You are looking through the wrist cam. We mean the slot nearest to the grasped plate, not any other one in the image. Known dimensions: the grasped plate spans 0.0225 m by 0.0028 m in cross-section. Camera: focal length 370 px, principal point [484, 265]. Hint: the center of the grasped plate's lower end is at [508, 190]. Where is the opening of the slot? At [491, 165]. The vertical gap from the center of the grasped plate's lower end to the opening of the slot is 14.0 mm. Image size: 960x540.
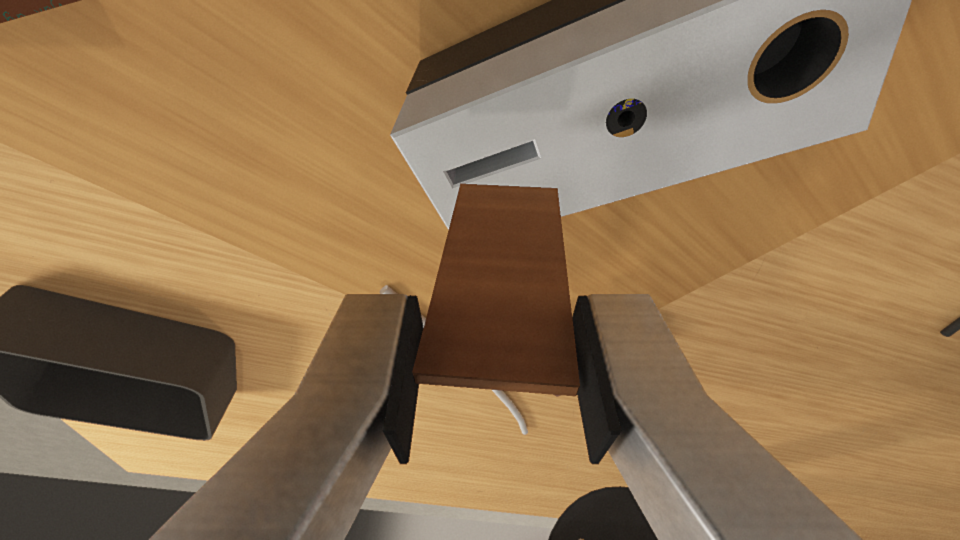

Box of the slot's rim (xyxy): [445, 141, 538, 186]
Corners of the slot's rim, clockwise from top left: [445, 172], [533, 141], [538, 157], [453, 186]
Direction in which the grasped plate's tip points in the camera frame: [0.08, -0.68, 0.73]
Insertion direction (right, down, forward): [0.03, -0.72, 0.69]
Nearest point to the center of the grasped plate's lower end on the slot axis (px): [490, 196]
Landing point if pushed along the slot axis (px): [507, 159]
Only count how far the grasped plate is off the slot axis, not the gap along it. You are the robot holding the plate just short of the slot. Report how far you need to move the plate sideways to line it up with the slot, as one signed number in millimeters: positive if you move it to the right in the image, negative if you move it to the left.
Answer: -4.3 mm
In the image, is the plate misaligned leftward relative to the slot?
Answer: No
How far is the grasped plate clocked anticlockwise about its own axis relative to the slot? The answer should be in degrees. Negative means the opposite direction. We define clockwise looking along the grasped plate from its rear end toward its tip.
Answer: -22
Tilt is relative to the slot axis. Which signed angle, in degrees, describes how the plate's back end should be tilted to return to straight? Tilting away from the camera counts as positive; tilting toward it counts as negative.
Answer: +3°
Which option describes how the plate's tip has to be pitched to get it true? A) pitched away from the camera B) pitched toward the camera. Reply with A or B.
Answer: B
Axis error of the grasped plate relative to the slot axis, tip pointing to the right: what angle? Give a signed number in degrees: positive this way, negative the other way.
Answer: +3
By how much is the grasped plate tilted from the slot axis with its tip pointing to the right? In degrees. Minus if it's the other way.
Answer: +3
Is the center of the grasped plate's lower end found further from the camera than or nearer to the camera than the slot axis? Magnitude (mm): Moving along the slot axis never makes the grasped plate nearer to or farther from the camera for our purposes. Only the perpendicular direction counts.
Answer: Nearer, 1.6 mm
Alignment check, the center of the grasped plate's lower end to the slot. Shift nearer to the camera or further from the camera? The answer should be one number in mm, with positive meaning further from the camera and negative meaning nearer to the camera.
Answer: +1.6
